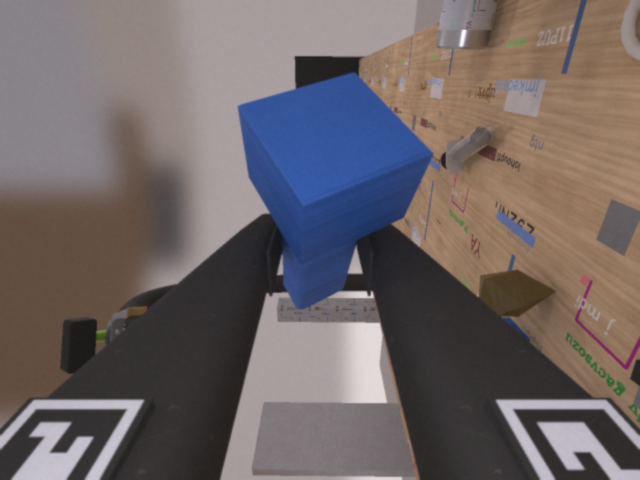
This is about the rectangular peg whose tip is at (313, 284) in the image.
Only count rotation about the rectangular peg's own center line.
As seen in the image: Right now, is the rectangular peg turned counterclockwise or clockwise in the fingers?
Counterclockwise
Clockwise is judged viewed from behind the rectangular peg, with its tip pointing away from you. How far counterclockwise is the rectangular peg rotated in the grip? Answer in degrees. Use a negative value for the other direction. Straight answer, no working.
29
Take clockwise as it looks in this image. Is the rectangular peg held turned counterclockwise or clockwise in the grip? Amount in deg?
Counterclockwise, 29°
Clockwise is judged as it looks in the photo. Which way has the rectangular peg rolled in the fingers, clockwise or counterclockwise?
Counterclockwise
